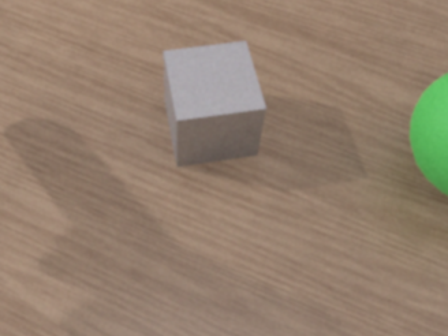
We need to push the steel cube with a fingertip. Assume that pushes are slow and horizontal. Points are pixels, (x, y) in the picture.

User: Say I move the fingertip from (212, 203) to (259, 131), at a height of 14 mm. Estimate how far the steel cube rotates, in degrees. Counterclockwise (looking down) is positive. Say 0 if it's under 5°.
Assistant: 30
